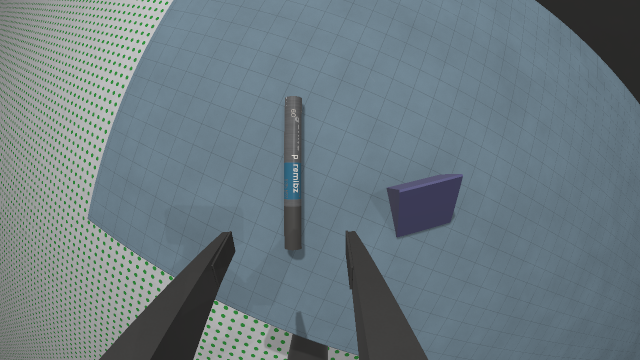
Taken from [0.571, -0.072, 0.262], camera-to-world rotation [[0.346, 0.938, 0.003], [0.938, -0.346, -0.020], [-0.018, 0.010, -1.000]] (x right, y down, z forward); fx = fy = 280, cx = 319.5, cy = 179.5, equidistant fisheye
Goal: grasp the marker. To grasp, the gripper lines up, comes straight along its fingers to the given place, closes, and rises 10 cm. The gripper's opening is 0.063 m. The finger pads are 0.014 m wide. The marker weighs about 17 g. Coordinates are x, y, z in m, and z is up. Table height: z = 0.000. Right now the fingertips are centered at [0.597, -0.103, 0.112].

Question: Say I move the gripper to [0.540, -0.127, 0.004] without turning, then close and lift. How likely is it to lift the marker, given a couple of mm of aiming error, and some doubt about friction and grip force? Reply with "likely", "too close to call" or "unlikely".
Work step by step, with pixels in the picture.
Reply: Open fingertips: [227, 168] and [291, 166]
Their height above the table: 0.004 m
Way in: a finger hits the marker at [291, 178].
Answer: unlikely

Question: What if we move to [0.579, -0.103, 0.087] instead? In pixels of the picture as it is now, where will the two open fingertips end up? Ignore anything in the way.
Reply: [236, 207] and [333, 205]

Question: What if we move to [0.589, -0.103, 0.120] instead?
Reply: [223, 230] and [341, 229]
